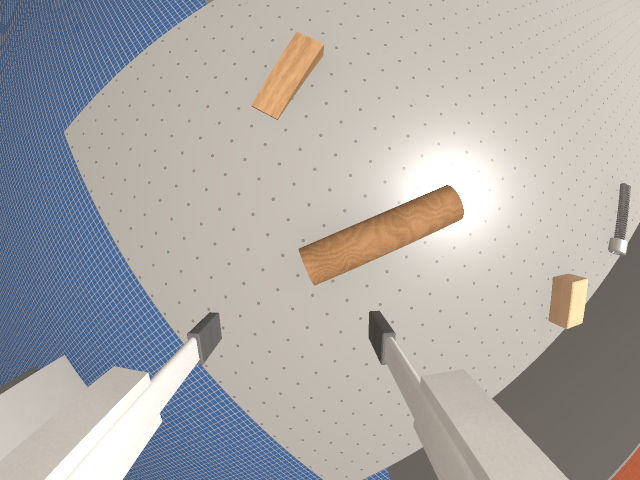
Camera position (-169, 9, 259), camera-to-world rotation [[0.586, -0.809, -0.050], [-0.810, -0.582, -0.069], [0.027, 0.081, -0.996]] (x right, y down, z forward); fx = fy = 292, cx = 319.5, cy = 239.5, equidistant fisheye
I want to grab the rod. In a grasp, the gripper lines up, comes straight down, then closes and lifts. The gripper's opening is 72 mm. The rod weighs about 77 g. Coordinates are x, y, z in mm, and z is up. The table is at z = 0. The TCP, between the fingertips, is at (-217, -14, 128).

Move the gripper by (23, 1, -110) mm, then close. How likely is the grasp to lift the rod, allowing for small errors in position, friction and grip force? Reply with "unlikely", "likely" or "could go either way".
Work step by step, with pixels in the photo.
Open fingertips: (273, 256) and (359, 255)
Their height above the table: 18 mm
Way in: a finger hits the rod at (363, 249).
Answer: unlikely

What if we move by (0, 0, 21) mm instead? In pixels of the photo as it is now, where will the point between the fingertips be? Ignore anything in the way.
(290, 345)
